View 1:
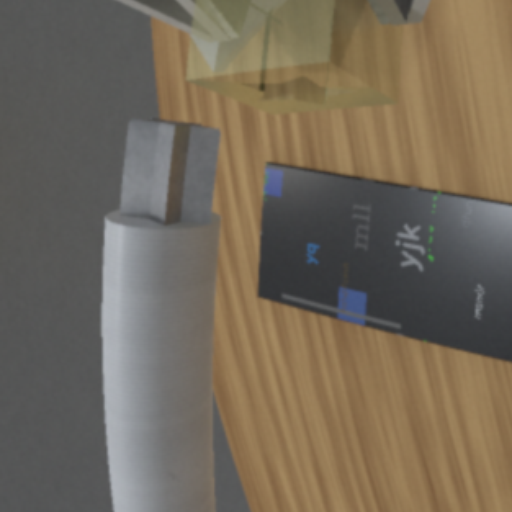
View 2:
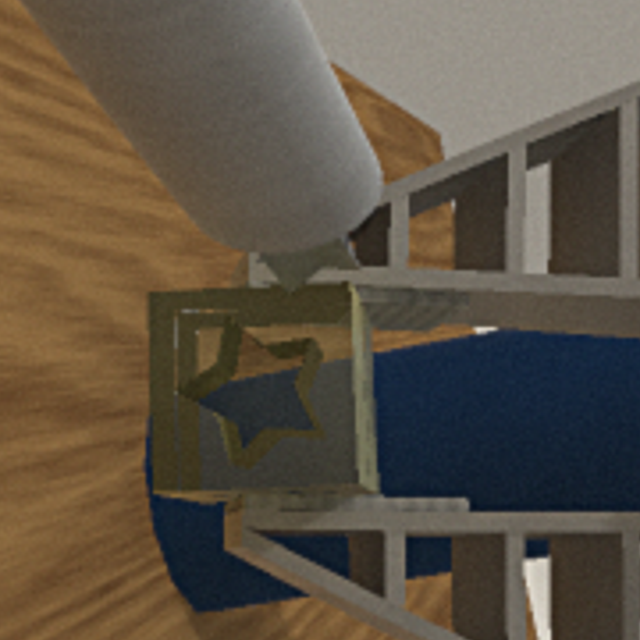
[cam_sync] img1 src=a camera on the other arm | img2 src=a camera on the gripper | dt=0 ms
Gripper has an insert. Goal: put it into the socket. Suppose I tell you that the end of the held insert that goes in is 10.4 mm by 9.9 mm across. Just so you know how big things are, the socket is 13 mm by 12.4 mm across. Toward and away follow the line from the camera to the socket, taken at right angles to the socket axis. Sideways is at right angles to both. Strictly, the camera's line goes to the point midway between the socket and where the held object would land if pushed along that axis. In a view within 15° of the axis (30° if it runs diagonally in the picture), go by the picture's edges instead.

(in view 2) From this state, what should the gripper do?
Tilt the insert's rear end 9 deg right and 11 deg down in the image, pivoting on its leading end. Turn it 4 deg counterclockwise, as seen from its rear end. Shift the insert 6 mm left and 12 mm down in the image. Then slide it straight in.
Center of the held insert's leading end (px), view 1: [175, 122]
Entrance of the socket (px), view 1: [296, 91]
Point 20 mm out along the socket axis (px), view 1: [291, 277]
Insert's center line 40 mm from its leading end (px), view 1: [162, 462]
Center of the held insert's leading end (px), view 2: [315, 238]
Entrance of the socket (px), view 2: [250, 386]
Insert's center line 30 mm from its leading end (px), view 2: [203, 65]
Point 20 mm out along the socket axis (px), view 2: [209, 356]
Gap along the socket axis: 4 mm
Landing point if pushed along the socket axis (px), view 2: [319, 247]
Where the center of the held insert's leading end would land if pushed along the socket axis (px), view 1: [178, 89]
